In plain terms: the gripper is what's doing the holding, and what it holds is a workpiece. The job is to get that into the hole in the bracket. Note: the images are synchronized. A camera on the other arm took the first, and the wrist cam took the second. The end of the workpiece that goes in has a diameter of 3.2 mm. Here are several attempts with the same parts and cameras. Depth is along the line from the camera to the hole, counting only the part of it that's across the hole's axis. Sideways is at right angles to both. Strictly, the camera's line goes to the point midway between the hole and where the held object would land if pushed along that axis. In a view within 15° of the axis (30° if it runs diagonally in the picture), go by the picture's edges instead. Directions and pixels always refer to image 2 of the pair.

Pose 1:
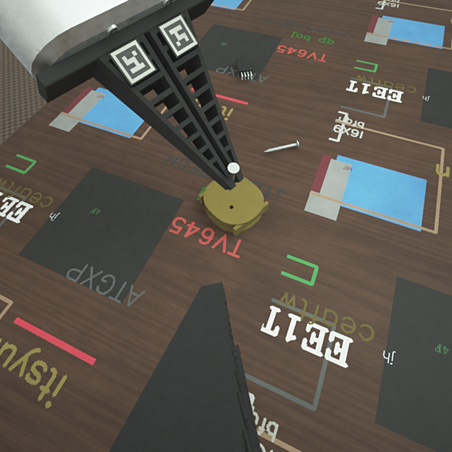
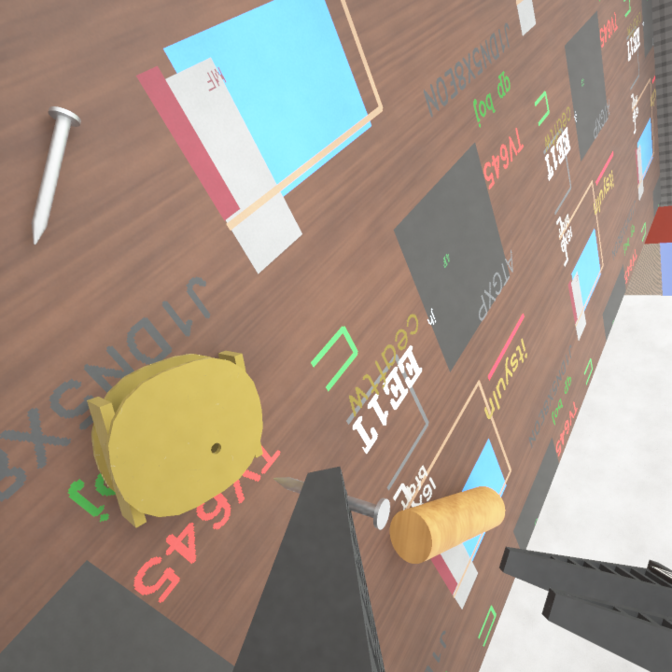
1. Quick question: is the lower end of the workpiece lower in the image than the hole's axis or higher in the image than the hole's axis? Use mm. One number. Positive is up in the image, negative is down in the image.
-0.7
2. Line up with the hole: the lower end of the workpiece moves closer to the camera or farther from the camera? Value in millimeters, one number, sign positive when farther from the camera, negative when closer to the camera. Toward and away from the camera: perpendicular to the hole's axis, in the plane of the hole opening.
-3.4
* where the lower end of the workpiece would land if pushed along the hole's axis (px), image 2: (223, 454)
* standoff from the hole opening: 25.6 mm

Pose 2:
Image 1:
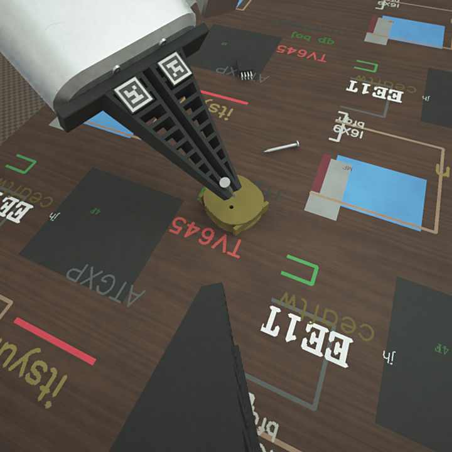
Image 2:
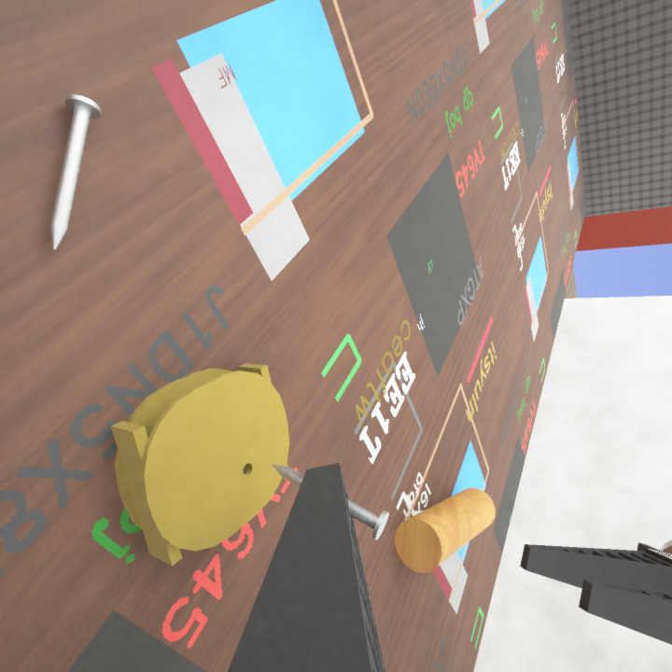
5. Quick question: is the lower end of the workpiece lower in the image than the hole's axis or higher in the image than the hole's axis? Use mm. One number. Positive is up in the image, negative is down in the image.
2.9
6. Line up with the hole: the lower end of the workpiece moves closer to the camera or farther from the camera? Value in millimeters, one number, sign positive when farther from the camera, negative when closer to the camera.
2.1
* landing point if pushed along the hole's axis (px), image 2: (245, 457)
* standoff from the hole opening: 10.3 mm
